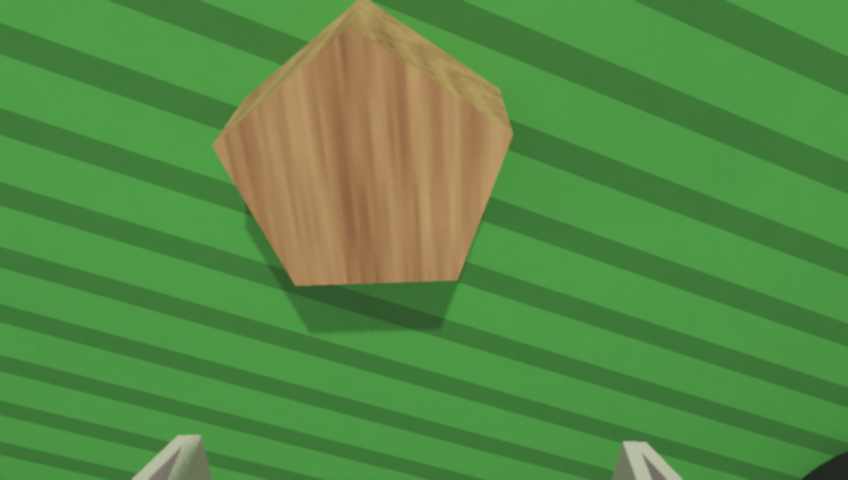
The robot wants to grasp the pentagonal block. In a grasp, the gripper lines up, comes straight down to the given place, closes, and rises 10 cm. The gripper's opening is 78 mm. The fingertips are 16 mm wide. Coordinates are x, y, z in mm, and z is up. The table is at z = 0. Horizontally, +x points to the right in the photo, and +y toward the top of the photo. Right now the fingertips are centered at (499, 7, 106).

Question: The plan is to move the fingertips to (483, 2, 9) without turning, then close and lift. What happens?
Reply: It's held firmly, and lifts cleanly.
